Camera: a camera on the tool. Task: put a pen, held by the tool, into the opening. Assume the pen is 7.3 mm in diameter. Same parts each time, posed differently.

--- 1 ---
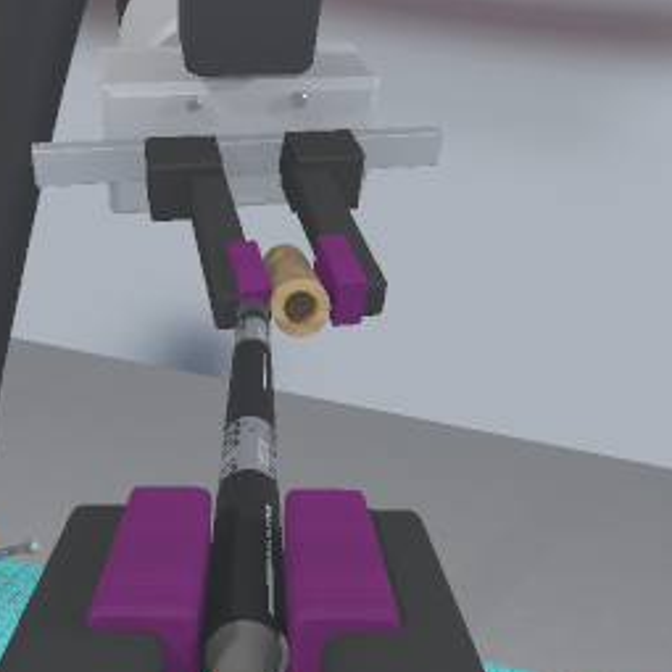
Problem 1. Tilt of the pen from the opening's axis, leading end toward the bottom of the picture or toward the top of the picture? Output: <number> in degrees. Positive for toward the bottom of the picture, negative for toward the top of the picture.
1
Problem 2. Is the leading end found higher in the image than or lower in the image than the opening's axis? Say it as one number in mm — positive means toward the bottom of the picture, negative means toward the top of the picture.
-0.6
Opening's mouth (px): (300, 308)
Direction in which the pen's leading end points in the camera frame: [-0.03, -0.17, 0.98]

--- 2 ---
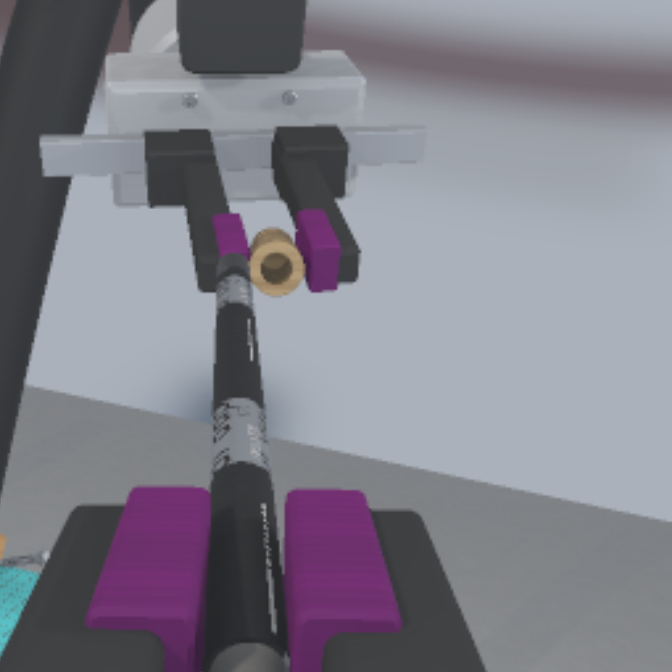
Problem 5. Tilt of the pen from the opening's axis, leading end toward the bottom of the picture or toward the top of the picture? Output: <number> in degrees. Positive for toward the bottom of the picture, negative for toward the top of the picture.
-9
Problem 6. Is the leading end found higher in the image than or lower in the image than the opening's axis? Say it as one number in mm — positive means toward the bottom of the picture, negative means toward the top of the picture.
-3.3
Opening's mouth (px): (276, 269)
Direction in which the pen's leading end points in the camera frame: [-0.07, -0.27, 0.96]

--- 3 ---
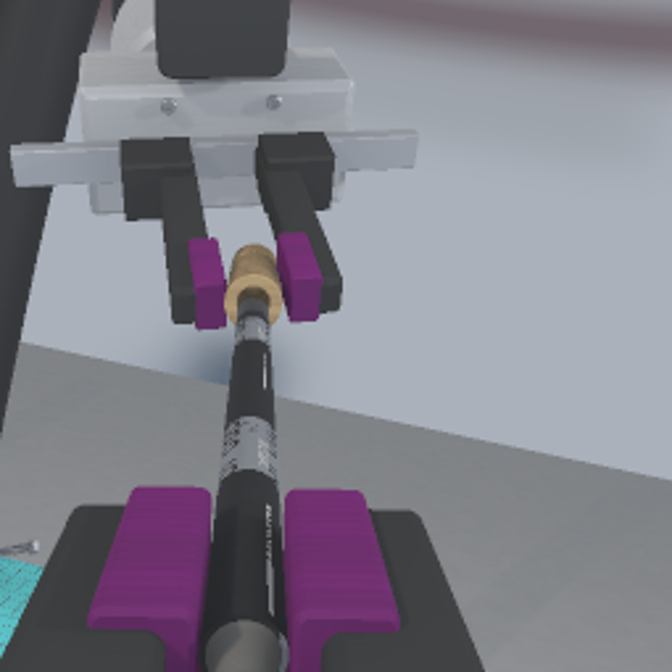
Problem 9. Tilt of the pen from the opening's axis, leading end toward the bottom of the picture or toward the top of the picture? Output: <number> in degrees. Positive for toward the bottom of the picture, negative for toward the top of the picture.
0
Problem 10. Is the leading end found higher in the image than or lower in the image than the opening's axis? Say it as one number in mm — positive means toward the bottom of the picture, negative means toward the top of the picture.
0.0
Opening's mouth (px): (253, 303)
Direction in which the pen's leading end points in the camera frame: [-0.03, -0.17, 0.98]

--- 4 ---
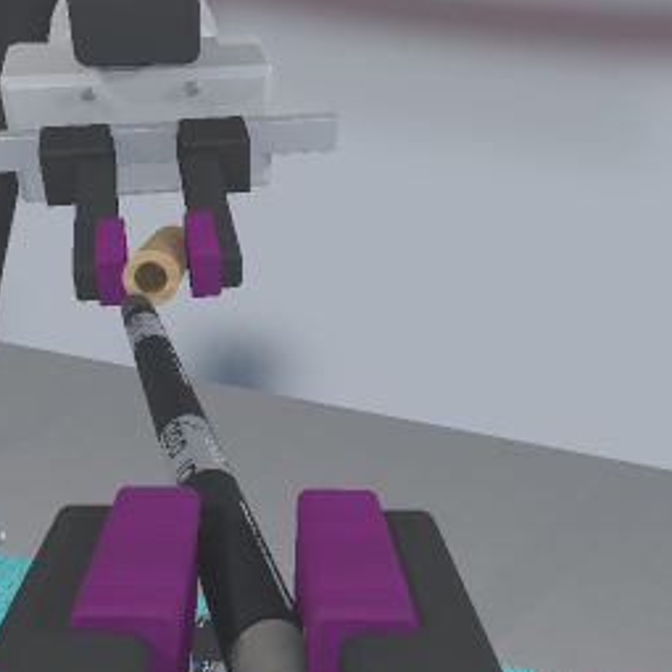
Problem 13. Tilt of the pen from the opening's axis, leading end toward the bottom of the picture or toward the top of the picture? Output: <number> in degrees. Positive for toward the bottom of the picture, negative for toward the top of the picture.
-1
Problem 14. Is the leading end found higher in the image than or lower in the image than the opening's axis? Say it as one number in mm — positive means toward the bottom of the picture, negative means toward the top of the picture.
2.7
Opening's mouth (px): (150, 278)
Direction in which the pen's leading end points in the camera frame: [-0.26, -0.19, 0.95]

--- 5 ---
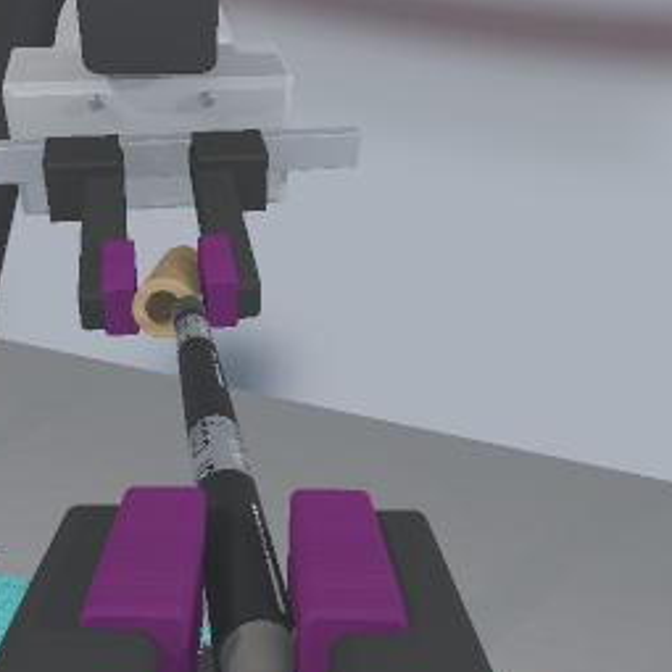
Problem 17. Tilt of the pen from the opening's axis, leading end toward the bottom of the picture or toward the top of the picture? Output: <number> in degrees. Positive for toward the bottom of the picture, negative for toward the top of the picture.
-1
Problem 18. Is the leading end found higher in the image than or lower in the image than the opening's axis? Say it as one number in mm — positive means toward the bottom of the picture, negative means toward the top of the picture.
-0.2
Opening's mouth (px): (162, 308)
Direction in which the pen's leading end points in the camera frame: [-0.16, -0.18, 0.97]

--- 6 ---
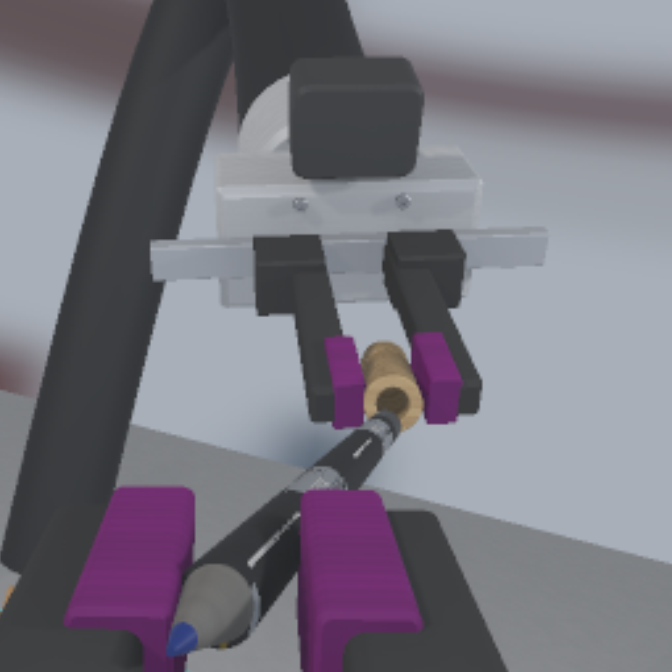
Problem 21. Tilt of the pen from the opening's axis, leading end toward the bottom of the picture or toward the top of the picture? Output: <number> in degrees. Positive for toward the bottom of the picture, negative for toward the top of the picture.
8
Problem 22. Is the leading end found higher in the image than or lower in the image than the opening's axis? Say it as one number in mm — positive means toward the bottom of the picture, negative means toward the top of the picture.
2.3
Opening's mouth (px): (393, 404)
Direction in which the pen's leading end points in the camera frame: [0.24, 0.07, 0.97]

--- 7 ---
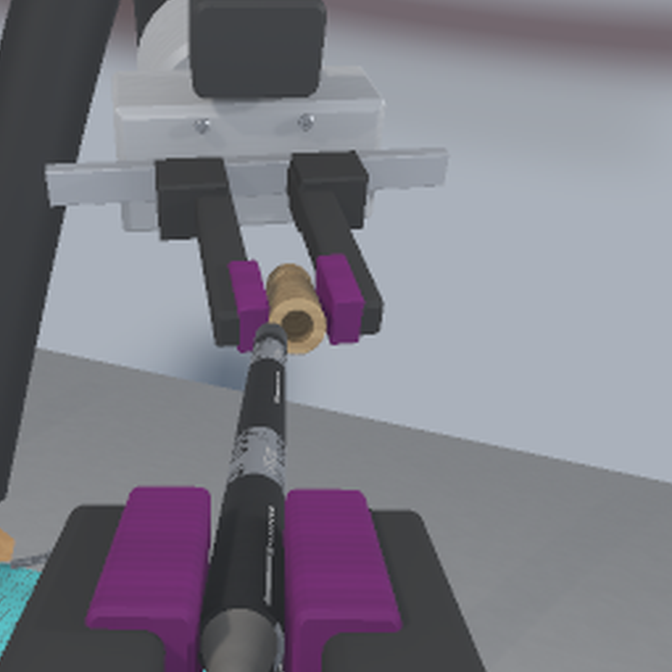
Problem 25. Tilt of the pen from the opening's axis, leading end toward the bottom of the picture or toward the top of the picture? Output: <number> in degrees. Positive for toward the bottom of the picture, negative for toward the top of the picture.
3
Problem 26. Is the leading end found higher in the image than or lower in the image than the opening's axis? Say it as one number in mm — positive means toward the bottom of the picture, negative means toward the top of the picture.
-0.3
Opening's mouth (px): (297, 327)
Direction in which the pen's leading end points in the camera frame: [0.01, -0.12, 0.99]

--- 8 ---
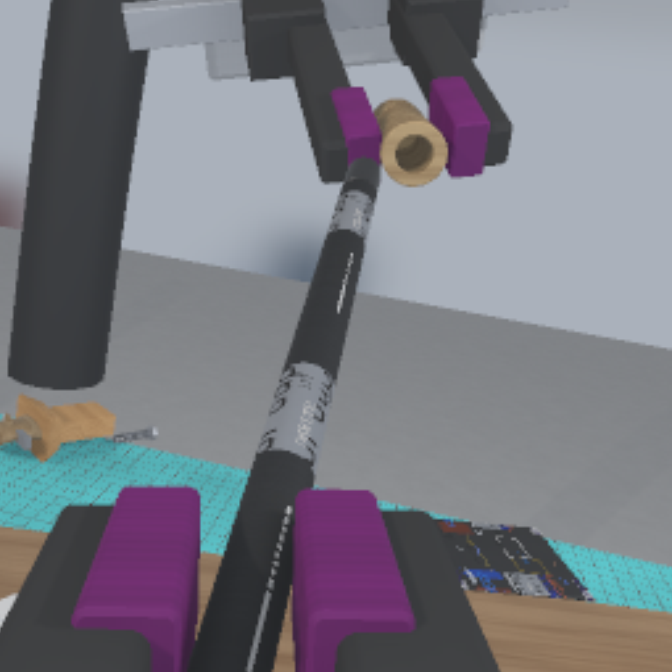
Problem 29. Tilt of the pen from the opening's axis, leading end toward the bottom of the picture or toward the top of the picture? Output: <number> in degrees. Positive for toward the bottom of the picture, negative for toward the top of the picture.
-11
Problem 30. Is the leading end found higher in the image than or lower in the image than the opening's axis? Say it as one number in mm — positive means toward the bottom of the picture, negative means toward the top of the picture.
3.4
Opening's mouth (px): (414, 154)
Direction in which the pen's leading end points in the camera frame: [0.19, -0.47, 0.86]
